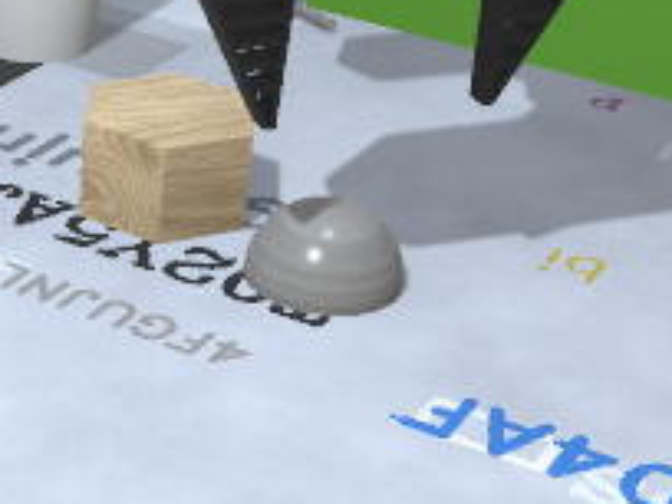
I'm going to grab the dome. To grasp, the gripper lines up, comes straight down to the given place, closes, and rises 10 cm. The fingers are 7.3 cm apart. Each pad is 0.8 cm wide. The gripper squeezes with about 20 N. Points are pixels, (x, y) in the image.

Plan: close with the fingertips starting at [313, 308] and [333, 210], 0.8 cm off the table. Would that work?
Yes.
